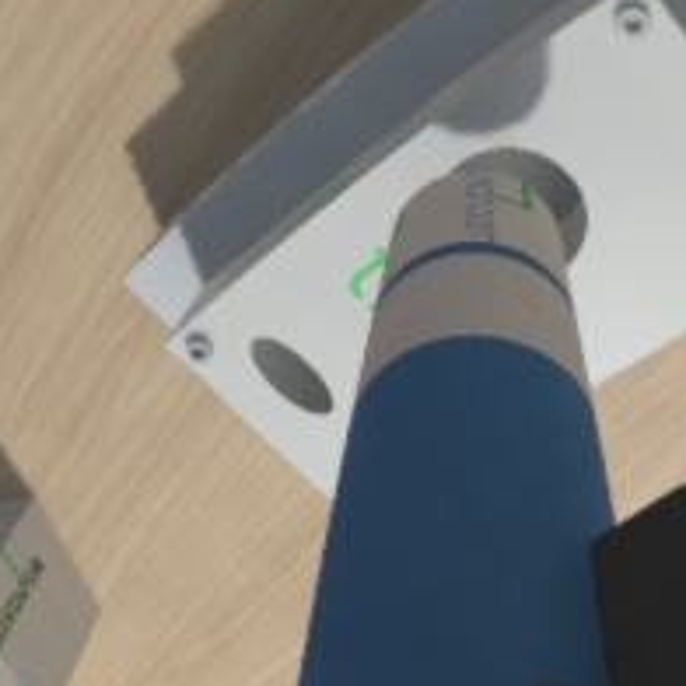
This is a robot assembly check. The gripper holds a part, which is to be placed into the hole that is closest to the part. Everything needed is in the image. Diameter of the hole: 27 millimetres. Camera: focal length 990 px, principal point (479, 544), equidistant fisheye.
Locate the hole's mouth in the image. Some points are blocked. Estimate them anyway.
(509, 220)
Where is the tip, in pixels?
(475, 247)
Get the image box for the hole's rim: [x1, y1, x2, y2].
[432, 147, 587, 288]
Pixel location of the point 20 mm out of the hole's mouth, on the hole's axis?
(501, 270)
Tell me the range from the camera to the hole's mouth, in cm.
17.3 cm
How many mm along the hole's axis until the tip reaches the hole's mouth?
22 mm
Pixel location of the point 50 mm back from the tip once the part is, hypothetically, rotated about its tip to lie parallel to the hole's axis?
(433, 438)
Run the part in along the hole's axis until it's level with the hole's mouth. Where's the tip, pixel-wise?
(487, 194)
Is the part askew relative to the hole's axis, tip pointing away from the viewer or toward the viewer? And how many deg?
away, 5°
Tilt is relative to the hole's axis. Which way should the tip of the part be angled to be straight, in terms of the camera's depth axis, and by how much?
Toward the camera, 5°
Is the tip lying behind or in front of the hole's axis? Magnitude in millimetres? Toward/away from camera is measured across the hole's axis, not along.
in front, 4 mm
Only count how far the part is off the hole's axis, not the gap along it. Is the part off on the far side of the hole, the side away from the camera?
No
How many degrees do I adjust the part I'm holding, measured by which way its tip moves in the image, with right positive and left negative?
4°
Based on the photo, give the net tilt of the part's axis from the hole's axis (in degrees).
6°
